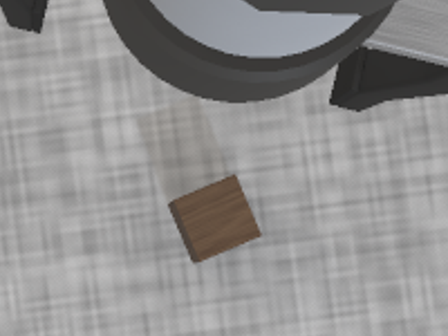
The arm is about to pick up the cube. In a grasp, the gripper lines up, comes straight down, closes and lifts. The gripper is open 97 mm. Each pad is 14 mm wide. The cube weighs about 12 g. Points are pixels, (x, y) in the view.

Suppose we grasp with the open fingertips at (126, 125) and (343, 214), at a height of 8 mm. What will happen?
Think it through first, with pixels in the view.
Way in: clear.
The fingers overlap it by 19 mm from their tips.
They meet a corner or a slope.
That's too steep for friction to hold.
Answer: It slips out as the fingers close.
